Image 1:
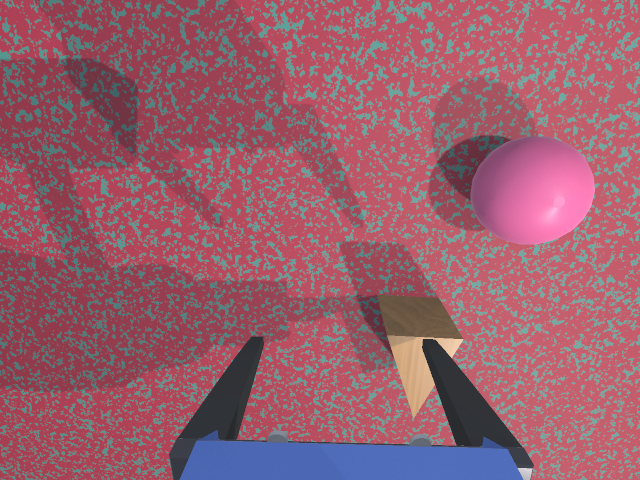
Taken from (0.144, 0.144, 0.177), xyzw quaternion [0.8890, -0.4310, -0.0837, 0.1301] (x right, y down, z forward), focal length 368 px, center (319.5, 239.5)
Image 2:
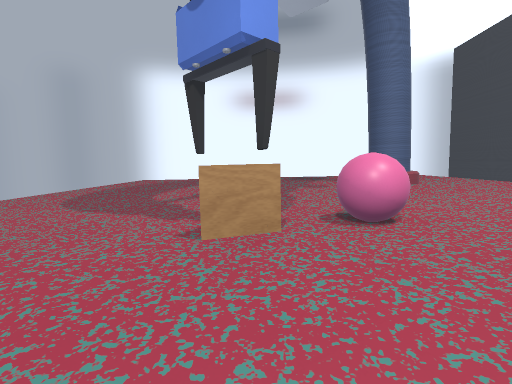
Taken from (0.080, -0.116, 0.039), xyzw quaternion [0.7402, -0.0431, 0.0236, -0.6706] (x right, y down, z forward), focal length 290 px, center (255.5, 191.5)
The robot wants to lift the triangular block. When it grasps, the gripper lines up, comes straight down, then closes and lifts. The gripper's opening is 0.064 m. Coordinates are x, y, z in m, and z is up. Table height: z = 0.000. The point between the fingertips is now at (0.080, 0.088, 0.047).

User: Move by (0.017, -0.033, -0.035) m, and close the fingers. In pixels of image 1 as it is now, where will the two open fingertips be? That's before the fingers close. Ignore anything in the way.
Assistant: (349, 315) and (479, 317)

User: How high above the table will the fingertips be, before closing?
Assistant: 0.012 m

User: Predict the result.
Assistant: It's held firmly, and lifts cleanly.

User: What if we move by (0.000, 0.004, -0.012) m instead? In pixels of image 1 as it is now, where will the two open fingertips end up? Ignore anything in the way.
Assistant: (261, 319) and (408, 321)
